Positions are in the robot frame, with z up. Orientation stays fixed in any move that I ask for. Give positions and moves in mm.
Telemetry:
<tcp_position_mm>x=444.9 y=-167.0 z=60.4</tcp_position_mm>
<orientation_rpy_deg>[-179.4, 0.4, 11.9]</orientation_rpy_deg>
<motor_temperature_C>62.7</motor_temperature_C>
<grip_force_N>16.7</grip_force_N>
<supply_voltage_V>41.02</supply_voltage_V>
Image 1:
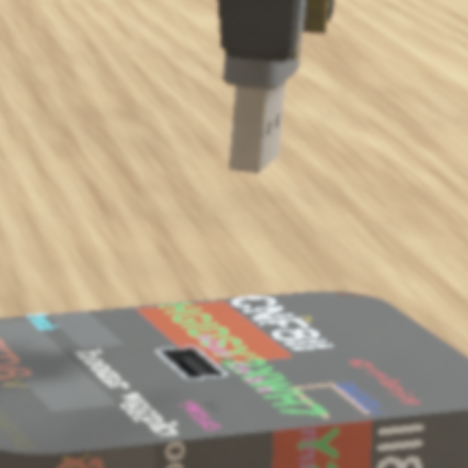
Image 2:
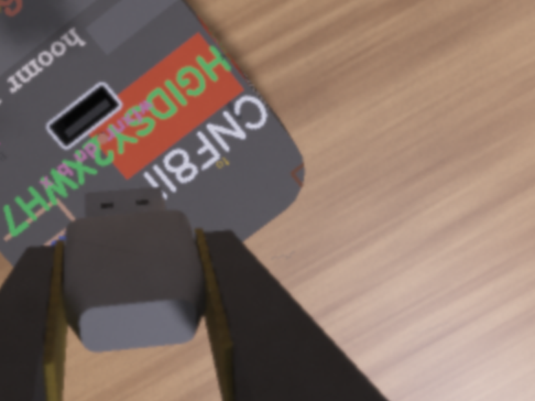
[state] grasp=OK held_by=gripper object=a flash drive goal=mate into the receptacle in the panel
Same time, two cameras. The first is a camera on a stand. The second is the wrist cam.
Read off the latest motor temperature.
62.7 C
